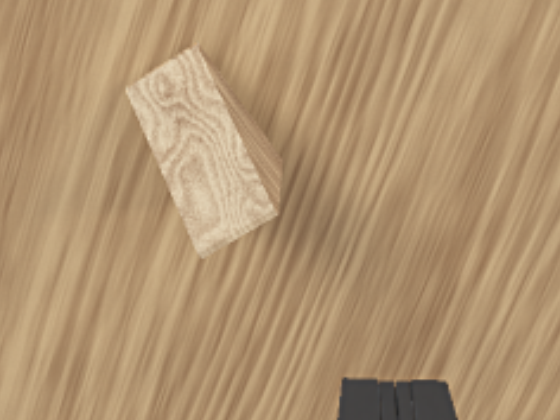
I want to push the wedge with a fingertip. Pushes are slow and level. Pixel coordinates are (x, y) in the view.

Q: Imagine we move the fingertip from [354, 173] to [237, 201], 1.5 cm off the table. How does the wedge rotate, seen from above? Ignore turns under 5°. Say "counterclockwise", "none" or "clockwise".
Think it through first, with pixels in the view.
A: In the view, it goes mostly left.
The center of mass is at [214, 157].
The push's line passes below the center of mass.
Pushing left, below the center of mass, turns it clockwise.
Answer: clockwise
